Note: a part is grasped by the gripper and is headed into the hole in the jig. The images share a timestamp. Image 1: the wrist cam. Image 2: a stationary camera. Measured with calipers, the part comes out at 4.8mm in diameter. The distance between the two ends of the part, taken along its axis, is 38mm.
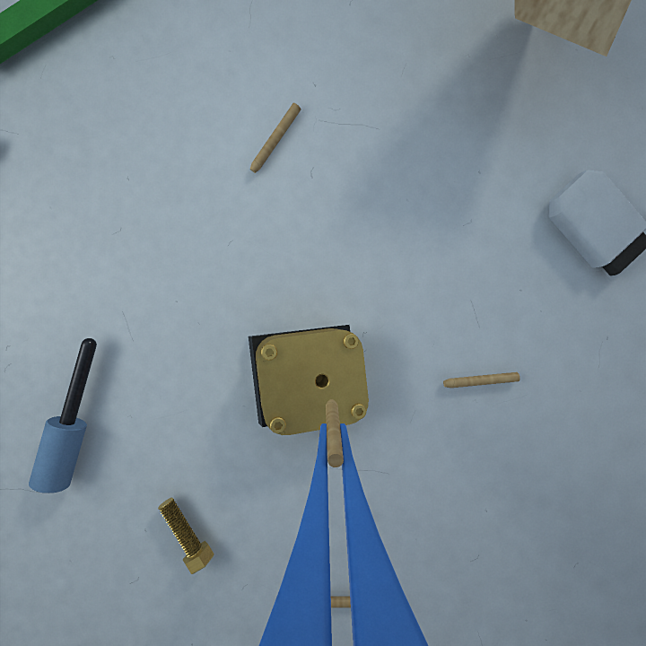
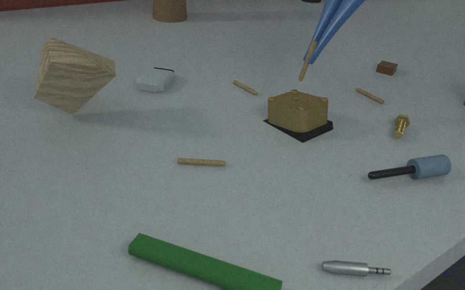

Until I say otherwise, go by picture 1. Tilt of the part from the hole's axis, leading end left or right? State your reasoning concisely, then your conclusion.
Leading end at (331, 402)
30 mm back along its center line: (334, 446)
If it were straight, that would be at (352, 423)
The difference has a component of 16.8 px left
At about 2.99 px/mm, that's 16.8 / 2.99 = 5.6 mm
Its rear end leans asin(5.6 / 30) = 11° that way, so its leading end points right
Answer: right
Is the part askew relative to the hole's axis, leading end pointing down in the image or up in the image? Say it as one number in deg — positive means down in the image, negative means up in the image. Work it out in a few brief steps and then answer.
Leading end at (331, 402)
30 mm back along its center line: (334, 446)
If it were straight, that would be at (352, 423)
The difference has a component of 23.0 px down in the image
At about 3.07 px/mm, that's 23.0 / 3.07 = 7.5 mm
Its rear end leans asin(7.5 / 30) = 14° that way, so its leading end points up in the image
Answer: -14
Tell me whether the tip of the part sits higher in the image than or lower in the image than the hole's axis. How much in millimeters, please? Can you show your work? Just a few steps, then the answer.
Leading end at (331, 402), hole at (322, 381)
Gap along the axis ≈ 17.0 mm
Pushed straight in, it lands at (322, 394)
Its miss has a component of 12.9 px down in the image
Scale that way ≈ 2.26 px/mm
Offset = 12.9 / 2.26 = 5.7 mm
Answer: lower, 5.7 mm
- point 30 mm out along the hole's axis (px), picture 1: (339, 395)
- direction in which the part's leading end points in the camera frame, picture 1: [0.00, -0.26, 0.96]
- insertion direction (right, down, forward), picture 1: [-0.19, -0.01, 0.98]
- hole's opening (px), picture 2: (295, 99)
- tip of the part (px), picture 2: (300, 80)
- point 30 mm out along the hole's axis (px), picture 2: (296, 67)
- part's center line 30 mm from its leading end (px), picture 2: (311, 49)
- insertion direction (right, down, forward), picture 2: [0.03, 0.90, 0.42]
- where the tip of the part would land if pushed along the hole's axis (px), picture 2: (299, 98)
